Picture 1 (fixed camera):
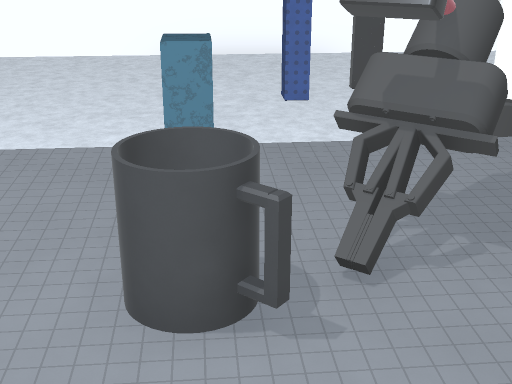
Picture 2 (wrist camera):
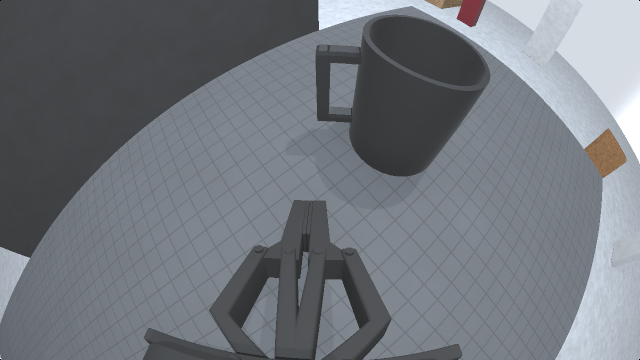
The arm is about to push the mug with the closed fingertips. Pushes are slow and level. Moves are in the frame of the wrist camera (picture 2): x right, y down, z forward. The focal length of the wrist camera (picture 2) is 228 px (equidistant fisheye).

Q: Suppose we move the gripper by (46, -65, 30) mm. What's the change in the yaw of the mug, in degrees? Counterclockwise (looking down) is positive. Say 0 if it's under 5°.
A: -15

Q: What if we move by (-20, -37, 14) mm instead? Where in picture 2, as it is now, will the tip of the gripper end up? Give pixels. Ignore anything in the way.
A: (284, 158)

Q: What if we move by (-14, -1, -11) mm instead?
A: (287, 210)
